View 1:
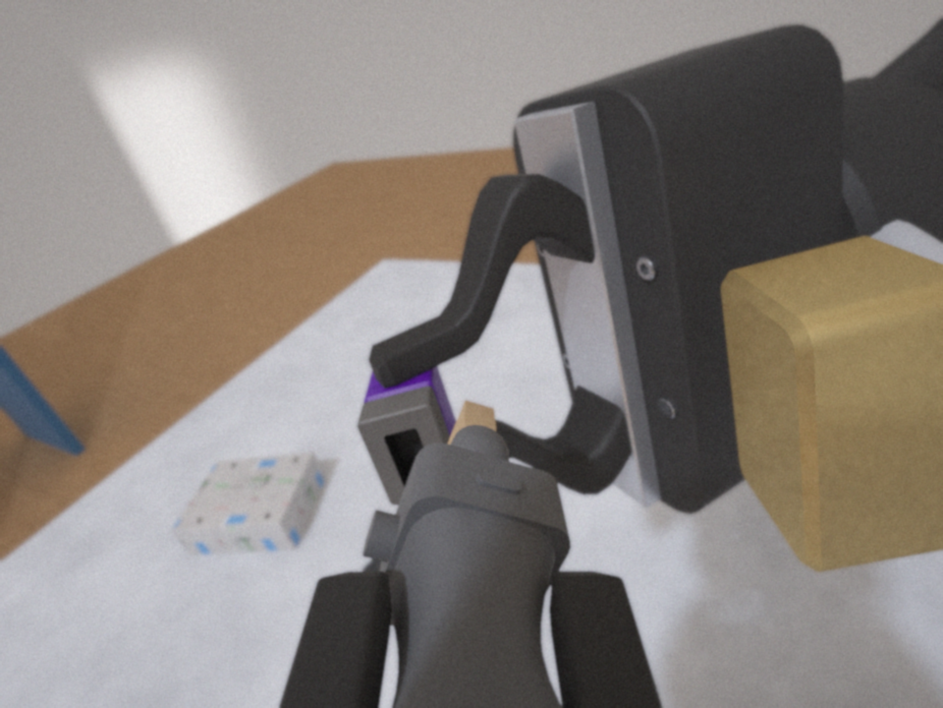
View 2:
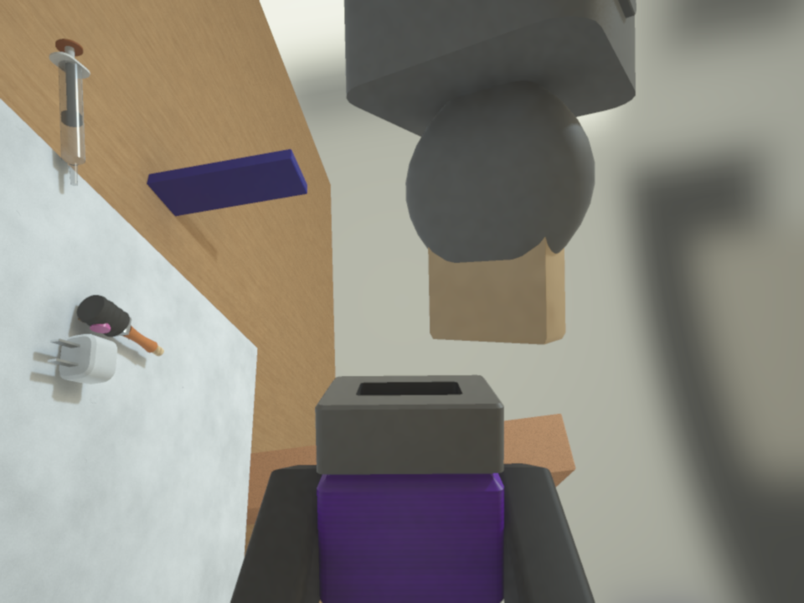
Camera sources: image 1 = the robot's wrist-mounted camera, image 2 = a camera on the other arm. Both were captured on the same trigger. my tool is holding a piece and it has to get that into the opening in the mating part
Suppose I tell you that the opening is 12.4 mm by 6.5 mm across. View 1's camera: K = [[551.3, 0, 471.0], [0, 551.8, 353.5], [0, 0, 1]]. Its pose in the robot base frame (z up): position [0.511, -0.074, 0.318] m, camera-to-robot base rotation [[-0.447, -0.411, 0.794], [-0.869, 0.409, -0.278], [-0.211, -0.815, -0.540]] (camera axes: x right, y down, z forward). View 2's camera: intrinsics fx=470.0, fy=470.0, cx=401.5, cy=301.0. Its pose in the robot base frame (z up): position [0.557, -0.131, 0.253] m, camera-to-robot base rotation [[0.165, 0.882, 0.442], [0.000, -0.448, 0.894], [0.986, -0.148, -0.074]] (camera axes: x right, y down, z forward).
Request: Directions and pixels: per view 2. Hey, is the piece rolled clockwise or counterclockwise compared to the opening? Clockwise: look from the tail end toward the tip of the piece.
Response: clockwise
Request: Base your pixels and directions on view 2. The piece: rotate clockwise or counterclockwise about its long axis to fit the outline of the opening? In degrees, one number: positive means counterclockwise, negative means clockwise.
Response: 35
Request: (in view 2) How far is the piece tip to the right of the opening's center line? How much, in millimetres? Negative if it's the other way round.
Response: 9.1
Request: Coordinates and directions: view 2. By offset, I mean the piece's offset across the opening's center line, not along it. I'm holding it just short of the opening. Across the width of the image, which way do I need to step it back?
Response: To the left.
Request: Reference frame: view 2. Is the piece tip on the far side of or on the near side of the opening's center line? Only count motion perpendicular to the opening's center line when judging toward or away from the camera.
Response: near side
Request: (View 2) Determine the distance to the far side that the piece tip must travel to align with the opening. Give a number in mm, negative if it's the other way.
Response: 12.9
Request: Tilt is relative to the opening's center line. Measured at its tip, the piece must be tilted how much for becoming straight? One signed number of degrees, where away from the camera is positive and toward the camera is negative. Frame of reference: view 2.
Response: +2°
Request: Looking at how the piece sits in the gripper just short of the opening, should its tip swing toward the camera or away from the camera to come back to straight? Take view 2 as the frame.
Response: Its tip should swing 2° away from the camera.
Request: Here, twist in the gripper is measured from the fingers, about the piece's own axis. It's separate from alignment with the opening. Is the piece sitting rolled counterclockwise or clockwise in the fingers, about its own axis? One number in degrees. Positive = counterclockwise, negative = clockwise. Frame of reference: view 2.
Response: -19
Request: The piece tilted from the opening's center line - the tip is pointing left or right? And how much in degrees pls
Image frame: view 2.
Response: 1° right
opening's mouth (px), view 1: (410, 458)
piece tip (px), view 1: (468, 428)
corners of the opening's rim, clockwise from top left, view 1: (382, 436), (416, 427), (436, 479), (404, 487)
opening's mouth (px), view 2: (409, 388)
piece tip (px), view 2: (496, 339)
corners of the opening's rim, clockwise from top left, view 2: (360, 382), (457, 381), (463, 394), (355, 395)
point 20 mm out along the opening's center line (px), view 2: (407, 222)
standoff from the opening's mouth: 8.0 mm
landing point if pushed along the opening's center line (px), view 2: (495, 424)
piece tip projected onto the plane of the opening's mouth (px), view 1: (467, 405)
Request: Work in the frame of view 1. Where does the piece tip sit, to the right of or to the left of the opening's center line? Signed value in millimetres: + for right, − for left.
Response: 10.4
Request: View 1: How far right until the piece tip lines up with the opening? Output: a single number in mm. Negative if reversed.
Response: -10.4
